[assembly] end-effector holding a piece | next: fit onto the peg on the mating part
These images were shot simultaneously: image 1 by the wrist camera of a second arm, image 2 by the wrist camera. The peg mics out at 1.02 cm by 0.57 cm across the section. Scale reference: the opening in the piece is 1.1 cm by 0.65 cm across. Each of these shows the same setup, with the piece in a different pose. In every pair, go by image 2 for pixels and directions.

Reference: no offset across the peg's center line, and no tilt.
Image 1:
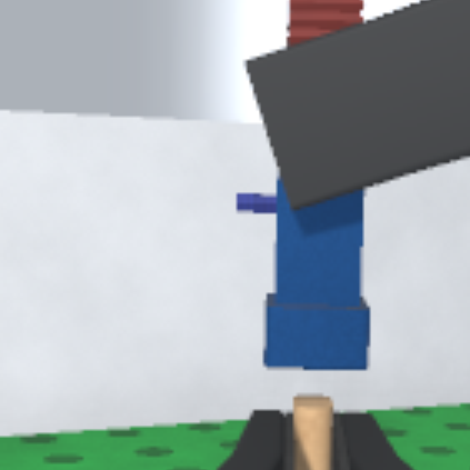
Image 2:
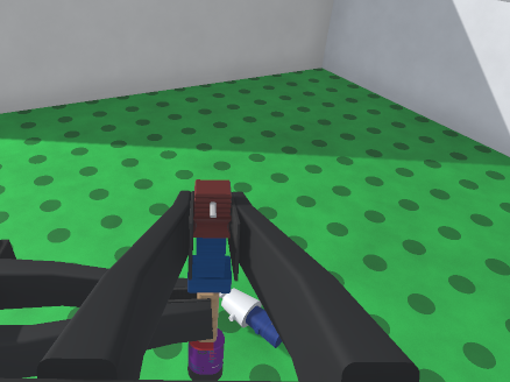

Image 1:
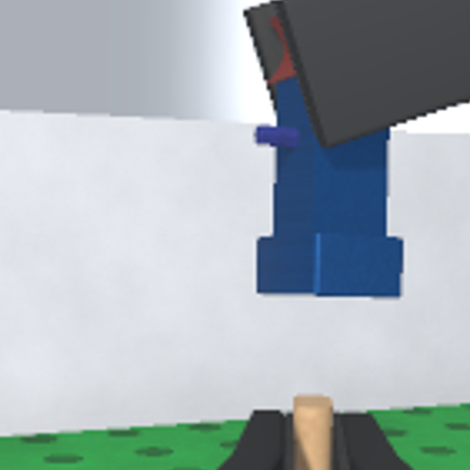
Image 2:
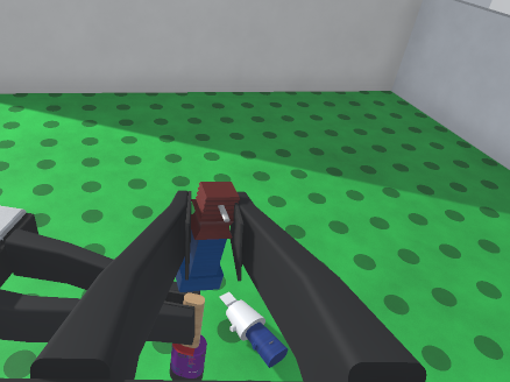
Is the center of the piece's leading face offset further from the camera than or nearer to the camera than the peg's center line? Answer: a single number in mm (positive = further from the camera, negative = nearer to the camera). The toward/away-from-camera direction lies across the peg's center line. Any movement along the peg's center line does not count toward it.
-1.5
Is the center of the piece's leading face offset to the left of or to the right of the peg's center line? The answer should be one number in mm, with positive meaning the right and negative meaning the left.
-0.2
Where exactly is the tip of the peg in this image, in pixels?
(194, 298)

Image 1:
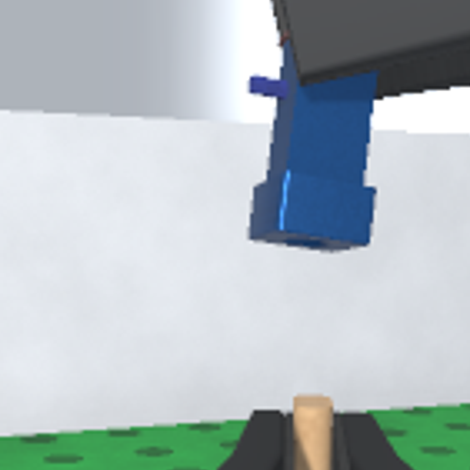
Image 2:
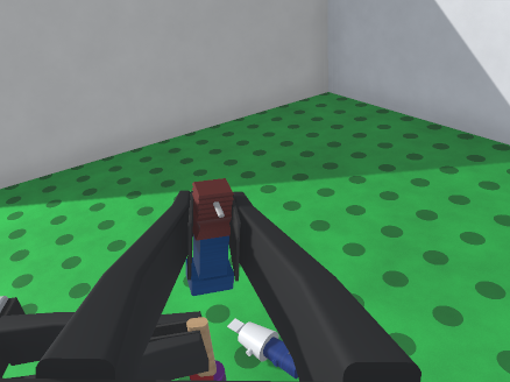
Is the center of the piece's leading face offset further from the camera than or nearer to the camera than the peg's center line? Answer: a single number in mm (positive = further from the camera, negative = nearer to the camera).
0.2
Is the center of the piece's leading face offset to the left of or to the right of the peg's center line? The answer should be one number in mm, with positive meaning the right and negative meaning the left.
8.9
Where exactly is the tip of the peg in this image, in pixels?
(197, 322)

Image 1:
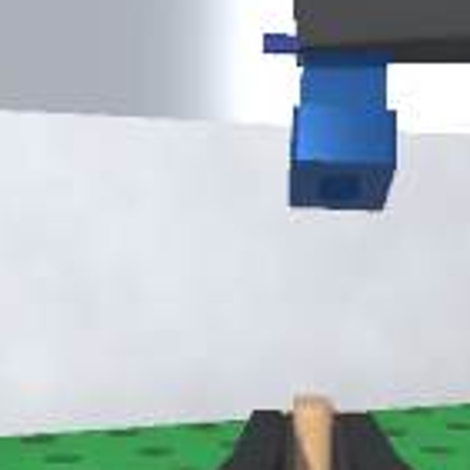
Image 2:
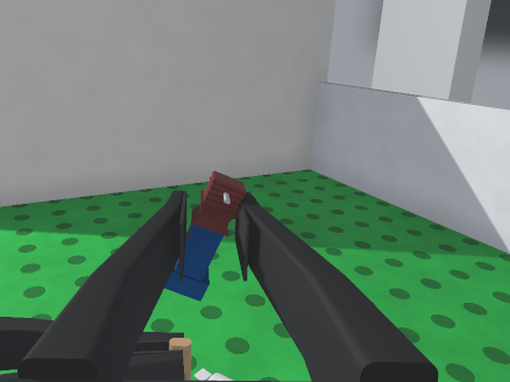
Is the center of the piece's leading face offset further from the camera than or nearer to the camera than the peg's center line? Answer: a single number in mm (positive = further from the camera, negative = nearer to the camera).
-2.9
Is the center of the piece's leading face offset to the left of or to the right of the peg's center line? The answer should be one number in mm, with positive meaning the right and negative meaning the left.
-0.2
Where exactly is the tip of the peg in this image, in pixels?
(180, 341)
